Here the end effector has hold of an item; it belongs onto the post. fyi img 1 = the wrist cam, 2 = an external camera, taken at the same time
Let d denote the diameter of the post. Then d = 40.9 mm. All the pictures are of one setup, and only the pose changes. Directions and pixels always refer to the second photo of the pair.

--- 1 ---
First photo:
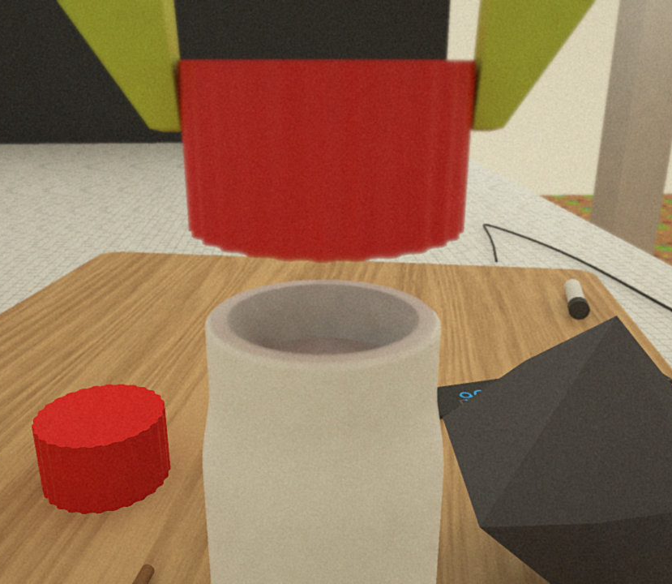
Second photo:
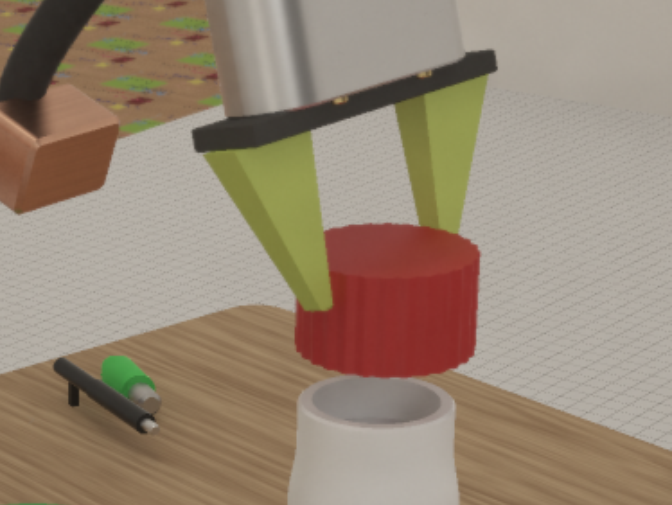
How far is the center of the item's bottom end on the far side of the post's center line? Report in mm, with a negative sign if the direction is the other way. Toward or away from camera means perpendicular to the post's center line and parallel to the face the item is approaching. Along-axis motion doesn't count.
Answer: -2.0
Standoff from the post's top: 15.8 mm

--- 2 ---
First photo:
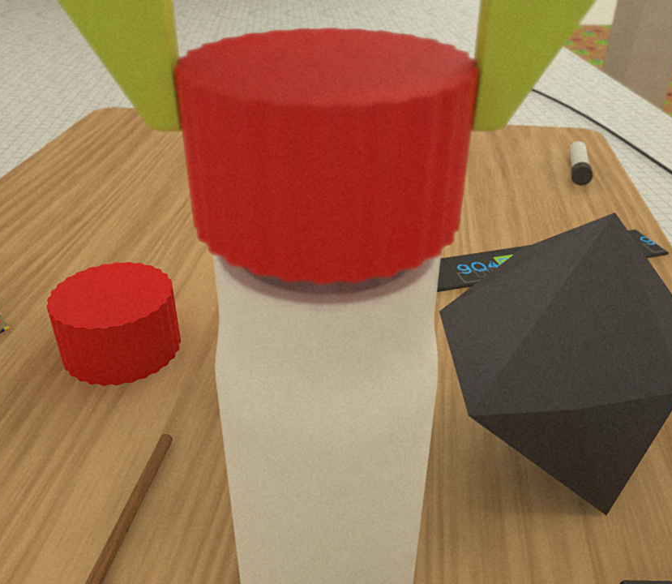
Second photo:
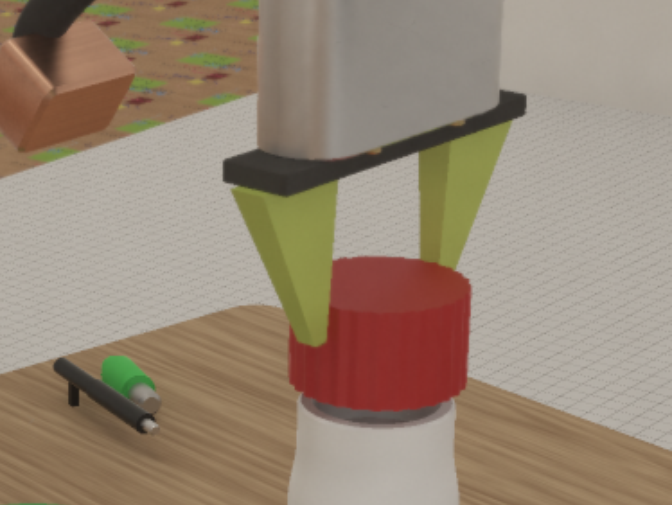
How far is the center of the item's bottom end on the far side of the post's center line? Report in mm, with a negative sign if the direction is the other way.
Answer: 0.0
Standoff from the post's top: 6.0 mm

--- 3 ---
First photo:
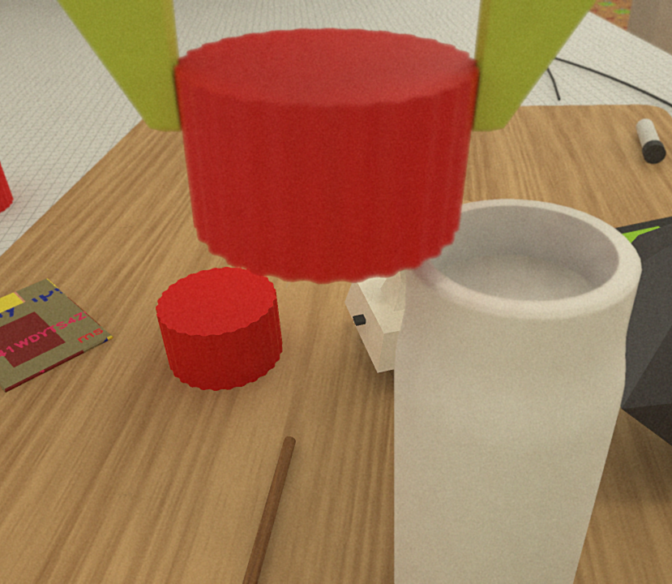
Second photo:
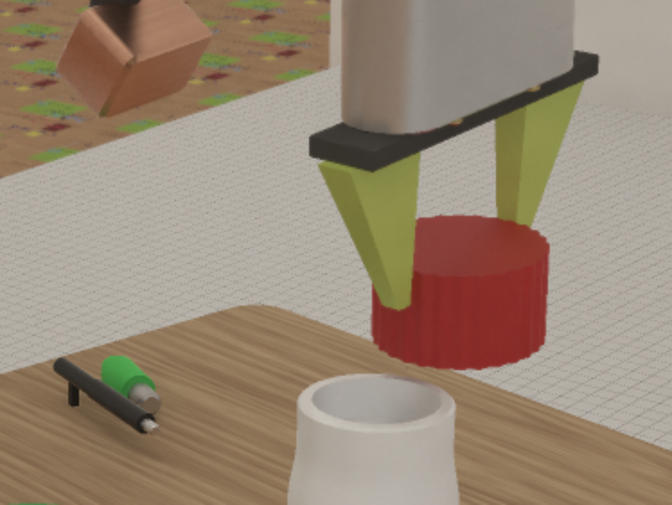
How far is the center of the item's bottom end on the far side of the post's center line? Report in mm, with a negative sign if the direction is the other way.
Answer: 27.6
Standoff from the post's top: 8.7 mm

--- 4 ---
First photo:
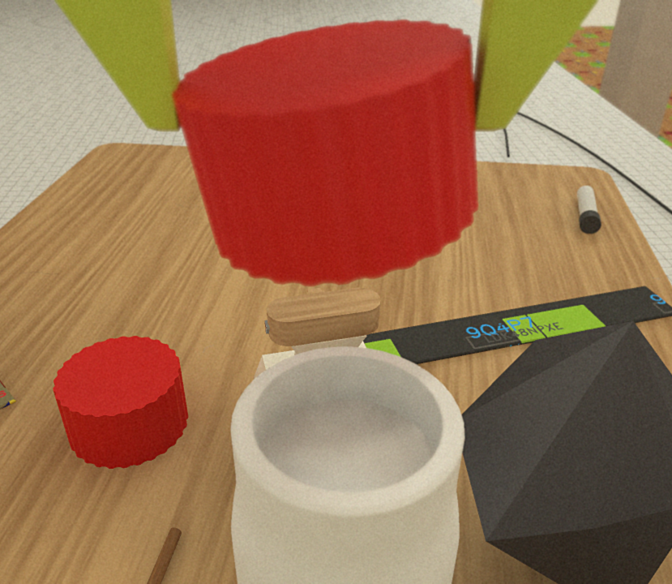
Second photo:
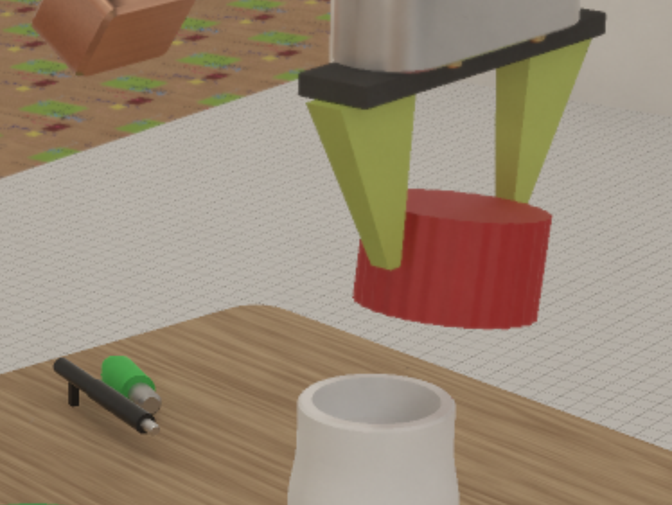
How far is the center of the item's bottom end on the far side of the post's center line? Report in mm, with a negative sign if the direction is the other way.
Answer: -11.1
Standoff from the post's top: 30.0 mm

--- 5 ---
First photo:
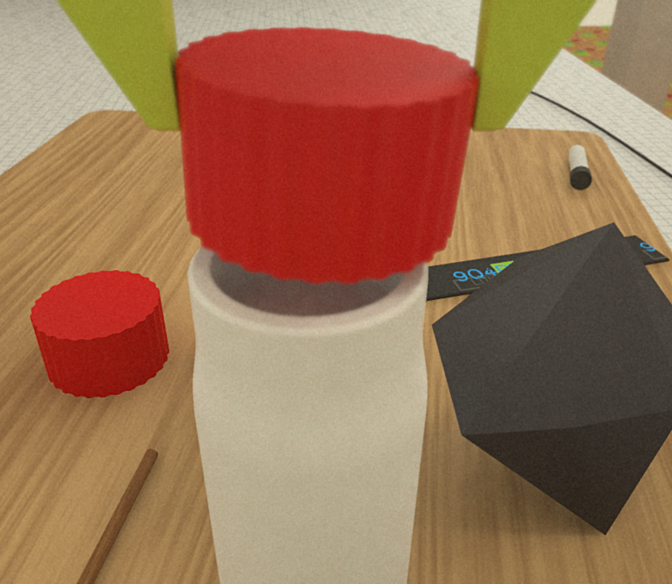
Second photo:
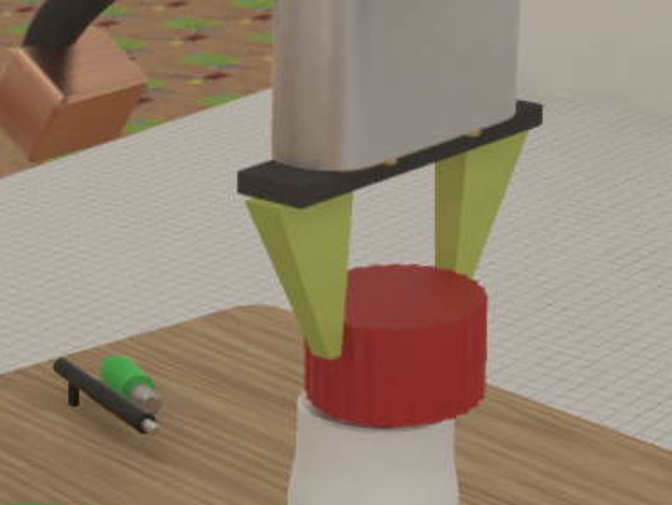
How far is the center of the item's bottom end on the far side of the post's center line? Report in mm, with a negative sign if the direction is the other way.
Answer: -5.9
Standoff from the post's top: 5.3 mm
